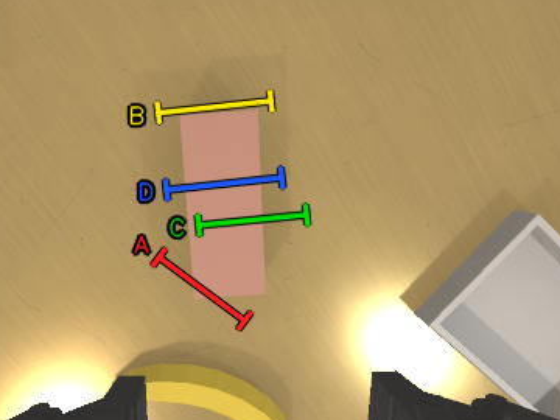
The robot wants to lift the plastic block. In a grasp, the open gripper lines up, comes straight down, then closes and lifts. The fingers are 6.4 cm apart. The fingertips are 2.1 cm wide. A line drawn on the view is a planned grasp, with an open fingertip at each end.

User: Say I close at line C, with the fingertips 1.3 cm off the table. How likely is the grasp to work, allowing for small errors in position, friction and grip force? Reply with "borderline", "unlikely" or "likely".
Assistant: unlikely
